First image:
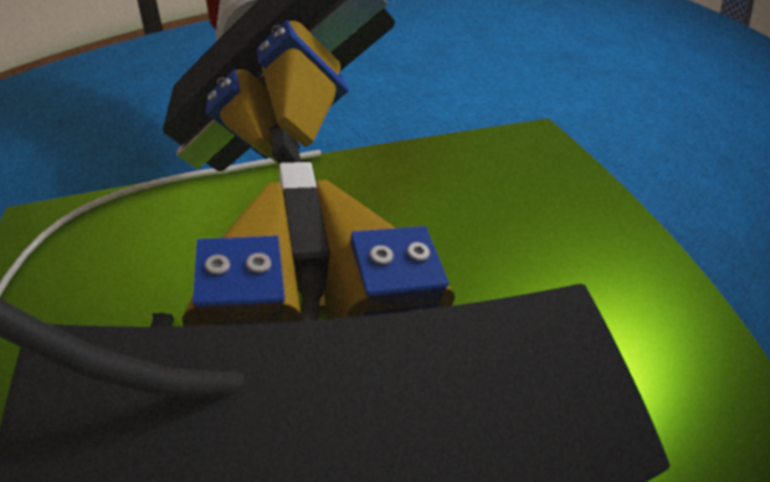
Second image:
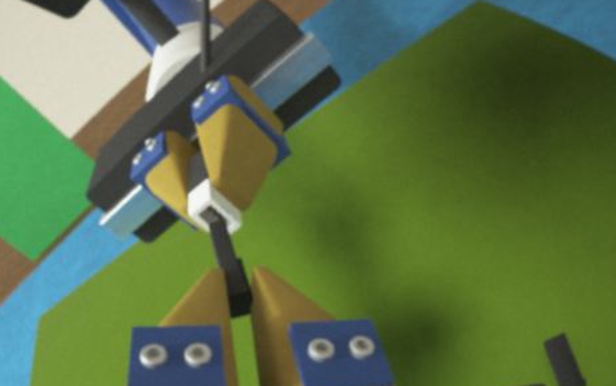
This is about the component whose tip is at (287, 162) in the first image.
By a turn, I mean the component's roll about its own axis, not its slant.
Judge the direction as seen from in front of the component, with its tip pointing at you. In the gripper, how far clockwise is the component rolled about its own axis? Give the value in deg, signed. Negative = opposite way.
9.5
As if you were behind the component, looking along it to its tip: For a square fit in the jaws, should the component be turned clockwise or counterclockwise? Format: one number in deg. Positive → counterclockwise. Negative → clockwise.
-9.5
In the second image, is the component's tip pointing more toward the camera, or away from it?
Away
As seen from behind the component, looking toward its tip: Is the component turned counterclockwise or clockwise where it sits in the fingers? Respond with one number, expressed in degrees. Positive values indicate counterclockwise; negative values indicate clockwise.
9.5
